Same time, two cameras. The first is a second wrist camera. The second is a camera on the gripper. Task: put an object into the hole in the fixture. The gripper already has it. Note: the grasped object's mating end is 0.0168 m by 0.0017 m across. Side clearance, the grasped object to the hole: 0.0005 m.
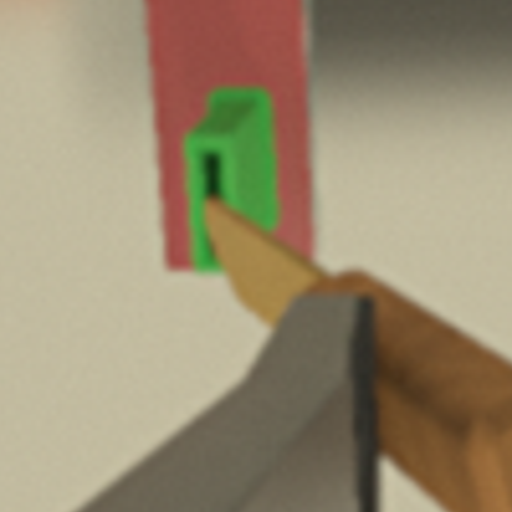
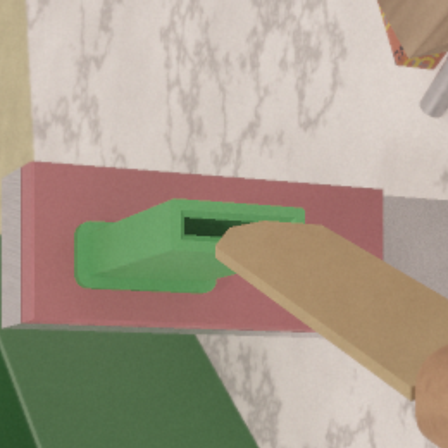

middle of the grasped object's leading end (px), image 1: (213, 240)
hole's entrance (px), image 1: (213, 205)
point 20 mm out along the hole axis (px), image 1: (195, 232)
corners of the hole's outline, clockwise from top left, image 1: (201, 151), (217, 151), (225, 258), (208, 259)
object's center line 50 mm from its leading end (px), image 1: (310, 312)
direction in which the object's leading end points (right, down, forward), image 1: [-0.36, -0.28, 0.89]
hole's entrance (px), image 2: (239, 228)
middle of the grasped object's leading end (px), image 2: (247, 226)
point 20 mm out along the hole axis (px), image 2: (297, 210)
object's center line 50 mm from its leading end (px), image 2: (414, 336)
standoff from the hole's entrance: 10 mm
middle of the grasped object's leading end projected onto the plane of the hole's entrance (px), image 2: (219, 235)
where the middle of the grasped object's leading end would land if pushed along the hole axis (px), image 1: (222, 226)

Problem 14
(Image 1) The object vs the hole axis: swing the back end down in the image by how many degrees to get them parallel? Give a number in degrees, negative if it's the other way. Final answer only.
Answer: +1.1

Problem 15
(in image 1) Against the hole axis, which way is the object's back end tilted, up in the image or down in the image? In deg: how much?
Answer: up, 1.1°

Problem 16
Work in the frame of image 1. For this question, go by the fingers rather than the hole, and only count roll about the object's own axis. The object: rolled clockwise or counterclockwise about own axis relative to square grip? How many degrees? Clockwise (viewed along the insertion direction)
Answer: counterclockwise, 14.2°

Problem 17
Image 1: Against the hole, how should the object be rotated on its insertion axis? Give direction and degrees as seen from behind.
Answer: Clockwise 14.1°

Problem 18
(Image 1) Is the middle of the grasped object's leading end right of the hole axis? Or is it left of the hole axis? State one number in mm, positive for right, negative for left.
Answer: +1

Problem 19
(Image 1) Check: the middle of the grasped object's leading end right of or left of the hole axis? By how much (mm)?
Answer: right, 1 mm

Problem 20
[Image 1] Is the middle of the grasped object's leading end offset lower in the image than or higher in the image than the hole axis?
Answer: lower

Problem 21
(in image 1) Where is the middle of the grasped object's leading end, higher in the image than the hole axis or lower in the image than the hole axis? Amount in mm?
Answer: lower, 3 mm

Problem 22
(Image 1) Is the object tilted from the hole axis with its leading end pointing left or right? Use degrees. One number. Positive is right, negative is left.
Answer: -22.4

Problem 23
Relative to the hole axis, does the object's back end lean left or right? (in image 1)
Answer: right

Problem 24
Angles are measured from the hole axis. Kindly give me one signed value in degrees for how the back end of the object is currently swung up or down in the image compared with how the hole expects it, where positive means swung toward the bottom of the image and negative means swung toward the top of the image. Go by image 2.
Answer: +21.3°
